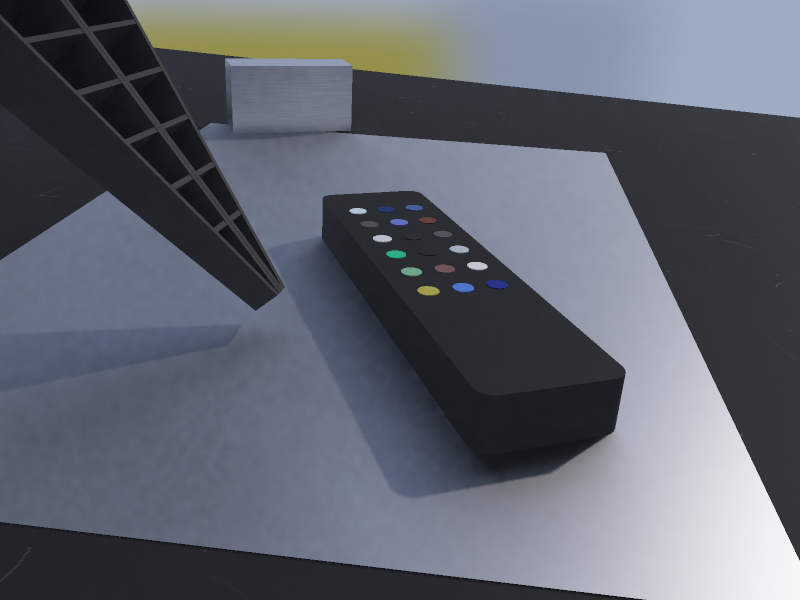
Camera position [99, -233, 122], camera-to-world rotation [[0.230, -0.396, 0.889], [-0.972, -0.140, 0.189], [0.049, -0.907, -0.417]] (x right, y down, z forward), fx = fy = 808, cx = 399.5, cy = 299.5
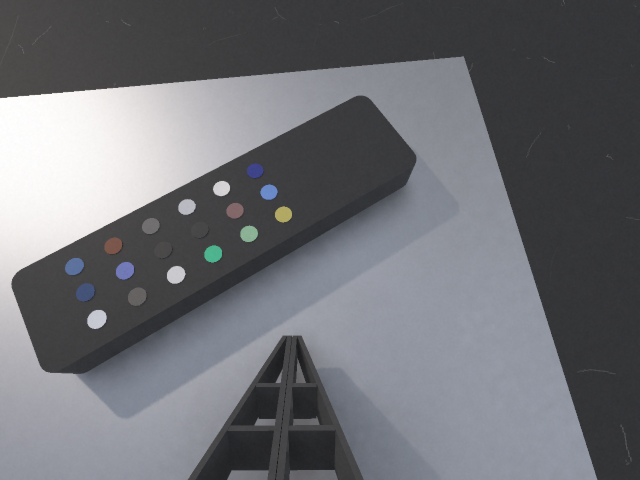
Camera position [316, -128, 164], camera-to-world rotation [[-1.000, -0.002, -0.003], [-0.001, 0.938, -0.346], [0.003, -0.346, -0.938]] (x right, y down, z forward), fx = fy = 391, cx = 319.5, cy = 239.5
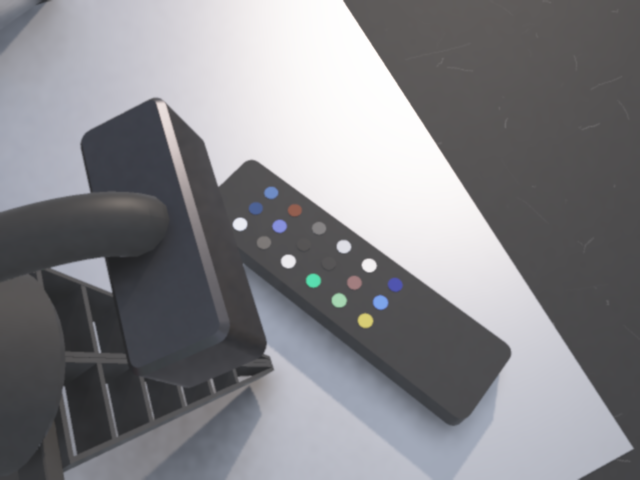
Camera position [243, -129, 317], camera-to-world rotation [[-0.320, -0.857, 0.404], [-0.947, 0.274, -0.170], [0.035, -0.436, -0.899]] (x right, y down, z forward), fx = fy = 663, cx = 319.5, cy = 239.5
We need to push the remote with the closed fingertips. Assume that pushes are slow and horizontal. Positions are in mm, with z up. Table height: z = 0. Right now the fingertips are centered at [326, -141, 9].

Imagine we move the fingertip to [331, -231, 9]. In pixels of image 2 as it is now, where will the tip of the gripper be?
[285, 147]

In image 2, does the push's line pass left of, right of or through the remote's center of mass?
Right of it

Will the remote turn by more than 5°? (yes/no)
yes
